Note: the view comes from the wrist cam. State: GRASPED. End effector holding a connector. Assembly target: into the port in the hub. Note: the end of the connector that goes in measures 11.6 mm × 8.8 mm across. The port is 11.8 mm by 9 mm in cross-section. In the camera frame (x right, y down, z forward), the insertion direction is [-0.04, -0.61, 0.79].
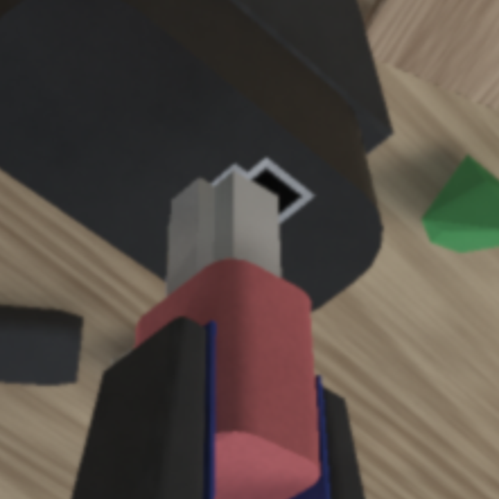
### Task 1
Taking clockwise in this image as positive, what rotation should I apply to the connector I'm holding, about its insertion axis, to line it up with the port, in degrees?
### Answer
+5°
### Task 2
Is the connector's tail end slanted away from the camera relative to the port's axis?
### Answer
yes
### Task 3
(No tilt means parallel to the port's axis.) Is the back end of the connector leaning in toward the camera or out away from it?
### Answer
away
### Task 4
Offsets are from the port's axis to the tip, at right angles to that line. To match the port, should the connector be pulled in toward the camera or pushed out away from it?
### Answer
Pushed out
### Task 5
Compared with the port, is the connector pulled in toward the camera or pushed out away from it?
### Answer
Pulled in
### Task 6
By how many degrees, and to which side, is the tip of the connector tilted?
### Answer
3° to the right
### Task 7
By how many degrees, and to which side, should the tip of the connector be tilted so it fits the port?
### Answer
3° to the left
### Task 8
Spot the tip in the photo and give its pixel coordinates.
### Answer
(222, 208)
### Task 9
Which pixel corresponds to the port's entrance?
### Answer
(251, 208)
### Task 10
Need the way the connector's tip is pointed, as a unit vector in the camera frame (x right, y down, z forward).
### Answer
[0.00, -0.72, 0.69]
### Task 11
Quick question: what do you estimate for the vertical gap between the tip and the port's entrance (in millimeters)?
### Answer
11.7 mm
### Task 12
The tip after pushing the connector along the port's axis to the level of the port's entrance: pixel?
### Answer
(218, 149)
